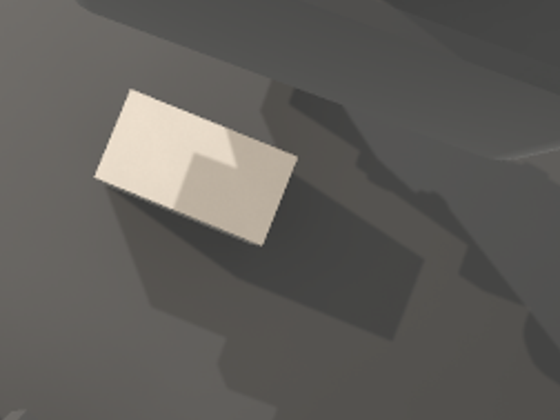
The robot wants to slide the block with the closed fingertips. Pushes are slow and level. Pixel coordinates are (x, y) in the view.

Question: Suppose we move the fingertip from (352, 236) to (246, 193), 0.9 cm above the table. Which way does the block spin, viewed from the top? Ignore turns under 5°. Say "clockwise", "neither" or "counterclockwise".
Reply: neither

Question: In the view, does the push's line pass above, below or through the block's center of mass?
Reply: Through it

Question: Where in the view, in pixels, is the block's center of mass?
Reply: (194, 171)

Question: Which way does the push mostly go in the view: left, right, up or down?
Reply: left
